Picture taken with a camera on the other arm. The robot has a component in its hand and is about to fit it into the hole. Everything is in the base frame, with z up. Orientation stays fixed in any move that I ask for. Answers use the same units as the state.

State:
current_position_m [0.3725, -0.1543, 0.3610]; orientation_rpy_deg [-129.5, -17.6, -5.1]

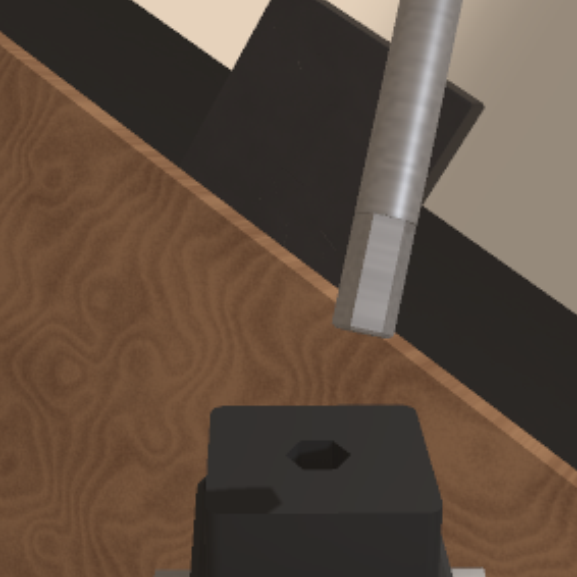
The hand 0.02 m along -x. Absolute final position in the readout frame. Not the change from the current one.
[0.3525, -0.1543, 0.3610]
